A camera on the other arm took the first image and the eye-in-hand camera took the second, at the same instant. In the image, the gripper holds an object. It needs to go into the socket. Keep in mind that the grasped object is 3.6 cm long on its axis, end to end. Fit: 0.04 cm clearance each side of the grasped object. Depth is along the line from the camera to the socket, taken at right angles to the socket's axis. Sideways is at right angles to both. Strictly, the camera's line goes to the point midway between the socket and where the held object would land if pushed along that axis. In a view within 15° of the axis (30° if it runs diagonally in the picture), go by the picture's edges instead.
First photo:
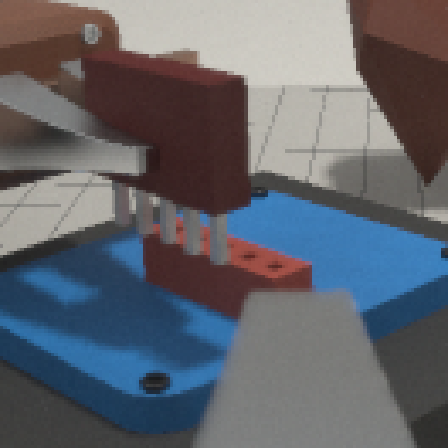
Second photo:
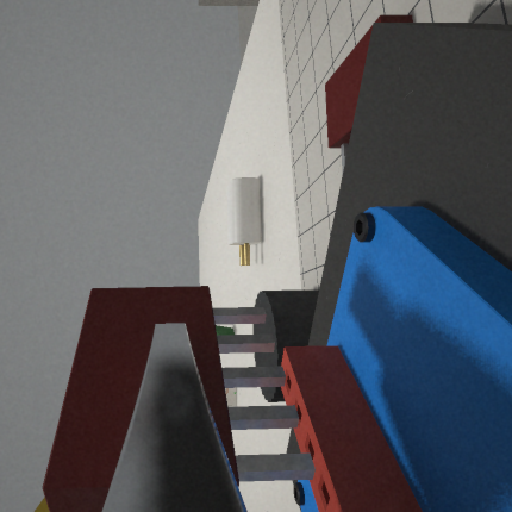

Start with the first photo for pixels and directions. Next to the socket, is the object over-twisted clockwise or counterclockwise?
clockwise
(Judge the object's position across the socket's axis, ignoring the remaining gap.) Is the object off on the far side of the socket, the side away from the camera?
No
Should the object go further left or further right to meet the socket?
right
